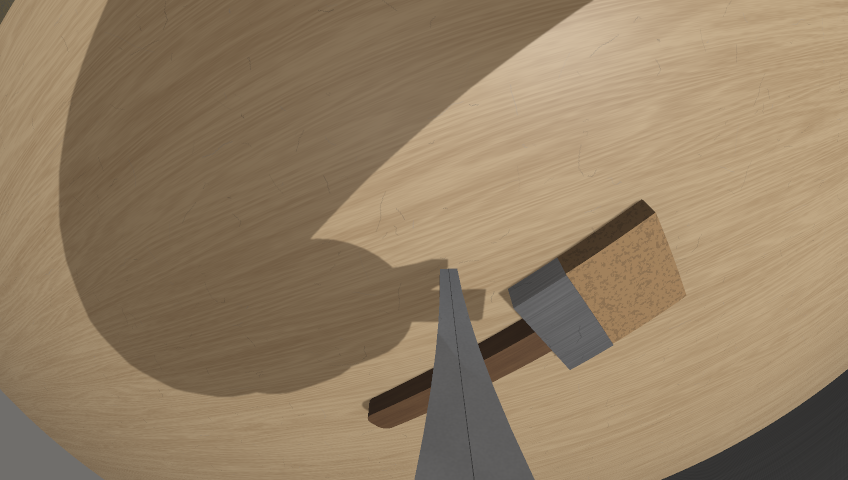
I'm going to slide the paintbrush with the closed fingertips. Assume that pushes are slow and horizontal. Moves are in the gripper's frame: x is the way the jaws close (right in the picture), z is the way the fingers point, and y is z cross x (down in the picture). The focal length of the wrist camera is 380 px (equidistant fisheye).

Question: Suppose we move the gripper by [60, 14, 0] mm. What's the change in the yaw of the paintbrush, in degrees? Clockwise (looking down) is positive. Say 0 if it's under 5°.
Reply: 15

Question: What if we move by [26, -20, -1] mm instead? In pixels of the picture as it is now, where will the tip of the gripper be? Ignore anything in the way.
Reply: [517, 236]
